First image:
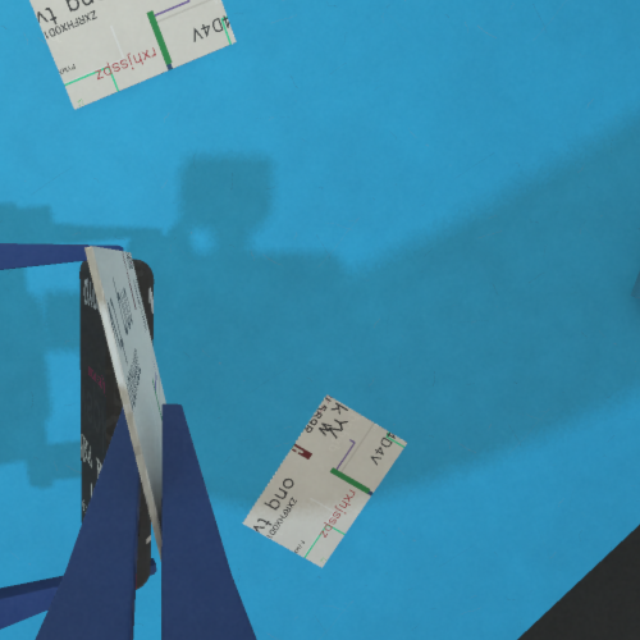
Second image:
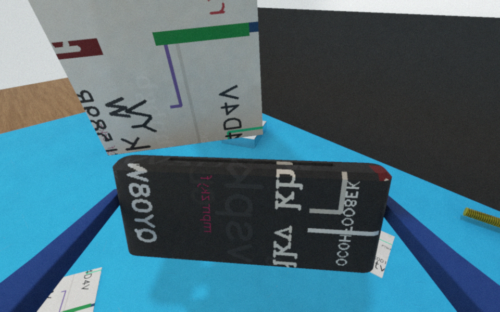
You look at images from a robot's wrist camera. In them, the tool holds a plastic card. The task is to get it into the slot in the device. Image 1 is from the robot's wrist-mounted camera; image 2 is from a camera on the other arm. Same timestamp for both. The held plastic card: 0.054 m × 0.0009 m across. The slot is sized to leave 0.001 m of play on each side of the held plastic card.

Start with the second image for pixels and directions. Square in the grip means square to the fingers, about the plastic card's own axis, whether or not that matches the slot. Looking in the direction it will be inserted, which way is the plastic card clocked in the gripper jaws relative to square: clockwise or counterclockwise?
Counterclockwise

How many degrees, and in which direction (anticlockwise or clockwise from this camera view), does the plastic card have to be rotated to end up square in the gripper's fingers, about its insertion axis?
13°, clockwise

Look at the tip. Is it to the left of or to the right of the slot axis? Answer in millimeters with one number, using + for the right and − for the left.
-20.7

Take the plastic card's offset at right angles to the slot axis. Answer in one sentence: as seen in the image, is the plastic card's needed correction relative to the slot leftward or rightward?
Its needed correction is rightward.

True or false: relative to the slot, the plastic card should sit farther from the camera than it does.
False

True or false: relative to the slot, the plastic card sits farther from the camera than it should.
True

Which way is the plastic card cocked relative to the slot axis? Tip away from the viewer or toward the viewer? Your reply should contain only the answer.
Away

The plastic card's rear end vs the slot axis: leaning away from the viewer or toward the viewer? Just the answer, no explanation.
Toward

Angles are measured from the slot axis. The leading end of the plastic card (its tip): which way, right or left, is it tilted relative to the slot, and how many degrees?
Right, 6°

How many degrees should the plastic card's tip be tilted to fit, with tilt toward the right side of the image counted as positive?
-6°

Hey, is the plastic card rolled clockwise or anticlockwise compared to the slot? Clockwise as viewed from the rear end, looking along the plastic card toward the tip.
Anticlockwise
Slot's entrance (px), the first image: (135, 437)
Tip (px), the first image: (153, 357)
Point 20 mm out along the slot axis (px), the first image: (159, 464)
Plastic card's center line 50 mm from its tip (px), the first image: (150, 405)
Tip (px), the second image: (187, 144)
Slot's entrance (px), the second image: (248, 161)
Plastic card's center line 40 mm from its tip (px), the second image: (152, 14)
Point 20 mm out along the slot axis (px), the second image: (248, 101)
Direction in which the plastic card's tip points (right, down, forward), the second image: [0.07, 0.79, 0.61]
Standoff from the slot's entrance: 4.5 mm
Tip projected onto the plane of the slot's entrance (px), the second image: (188, 156)
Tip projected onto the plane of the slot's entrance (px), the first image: (148, 354)

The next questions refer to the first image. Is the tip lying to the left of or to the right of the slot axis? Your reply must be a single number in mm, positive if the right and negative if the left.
+3.6

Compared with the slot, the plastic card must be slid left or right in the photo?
Left
